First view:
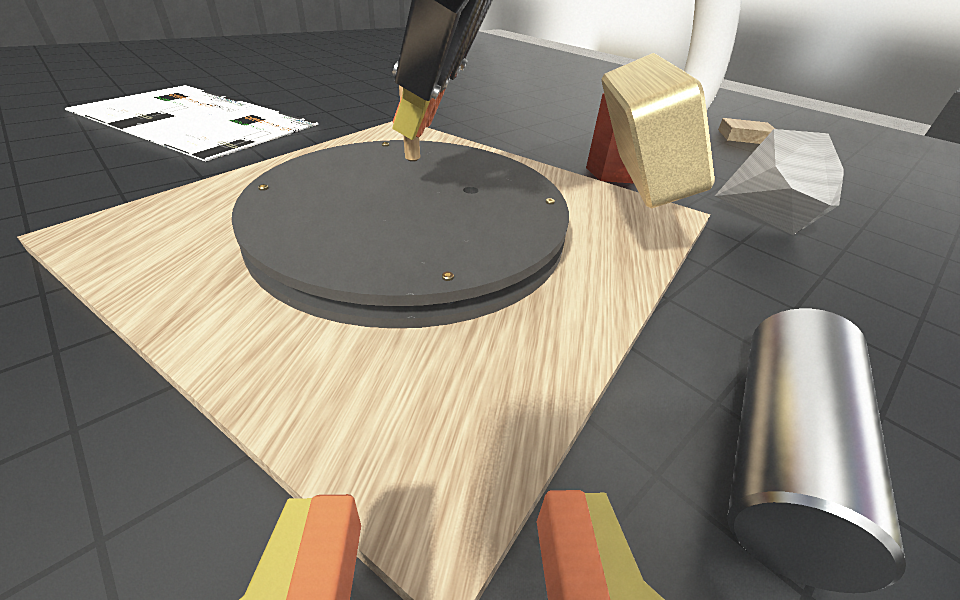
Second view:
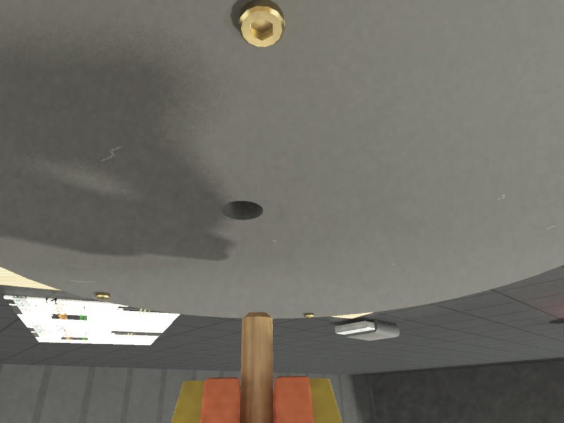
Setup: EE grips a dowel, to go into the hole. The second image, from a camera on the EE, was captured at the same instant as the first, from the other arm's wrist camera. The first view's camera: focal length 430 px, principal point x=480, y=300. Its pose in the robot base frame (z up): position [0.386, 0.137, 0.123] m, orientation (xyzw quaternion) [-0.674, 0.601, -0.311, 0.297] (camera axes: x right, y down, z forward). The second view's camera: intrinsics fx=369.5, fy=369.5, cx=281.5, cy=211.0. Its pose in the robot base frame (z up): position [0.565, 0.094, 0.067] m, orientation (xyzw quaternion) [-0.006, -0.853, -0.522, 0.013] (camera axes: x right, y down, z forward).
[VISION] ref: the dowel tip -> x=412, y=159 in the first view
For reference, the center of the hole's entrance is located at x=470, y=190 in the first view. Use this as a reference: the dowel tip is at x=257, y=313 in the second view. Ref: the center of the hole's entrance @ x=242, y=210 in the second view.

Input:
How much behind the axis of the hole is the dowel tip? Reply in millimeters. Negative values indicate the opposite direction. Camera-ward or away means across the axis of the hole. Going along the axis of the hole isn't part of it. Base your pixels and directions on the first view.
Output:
3

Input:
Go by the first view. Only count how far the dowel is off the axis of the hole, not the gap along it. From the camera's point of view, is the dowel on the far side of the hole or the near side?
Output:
The far side

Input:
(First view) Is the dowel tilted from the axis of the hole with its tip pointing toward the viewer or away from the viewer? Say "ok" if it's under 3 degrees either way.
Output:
ok
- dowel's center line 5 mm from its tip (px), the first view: x=412, y=148
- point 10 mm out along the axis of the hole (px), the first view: x=471, y=169
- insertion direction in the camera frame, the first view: [-0.06, 0.77, 0.63]
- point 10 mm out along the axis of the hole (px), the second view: x=241, y=265
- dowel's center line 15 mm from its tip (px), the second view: x=256, y=388
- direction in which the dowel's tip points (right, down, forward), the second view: [-0.02, -0.91, 0.42]
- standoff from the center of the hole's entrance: 12 mm
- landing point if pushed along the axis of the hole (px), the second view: x=257, y=260
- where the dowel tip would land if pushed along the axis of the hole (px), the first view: x=413, y=185
